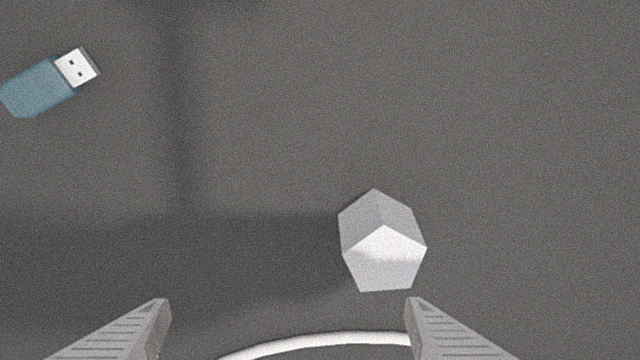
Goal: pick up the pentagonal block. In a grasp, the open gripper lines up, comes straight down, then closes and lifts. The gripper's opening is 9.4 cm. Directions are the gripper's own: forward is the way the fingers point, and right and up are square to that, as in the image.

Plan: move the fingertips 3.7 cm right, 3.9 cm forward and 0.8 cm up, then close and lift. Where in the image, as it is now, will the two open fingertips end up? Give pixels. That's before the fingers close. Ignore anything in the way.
[270, 236] and [467, 236]

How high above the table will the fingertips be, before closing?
1.5 cm

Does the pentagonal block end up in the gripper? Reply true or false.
true
